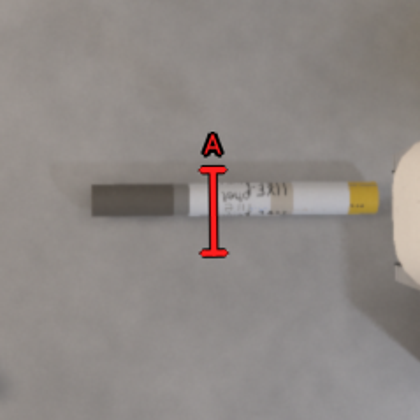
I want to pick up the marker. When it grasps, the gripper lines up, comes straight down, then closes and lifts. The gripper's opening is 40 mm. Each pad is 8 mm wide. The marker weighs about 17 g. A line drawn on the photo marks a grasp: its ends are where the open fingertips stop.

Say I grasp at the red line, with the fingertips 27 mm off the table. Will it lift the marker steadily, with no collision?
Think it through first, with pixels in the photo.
Open fingertips: (212, 169) and (213, 253)
Way in: clear.
Between the pads: nothing. They close 11 mm short of it.
Answer: No.
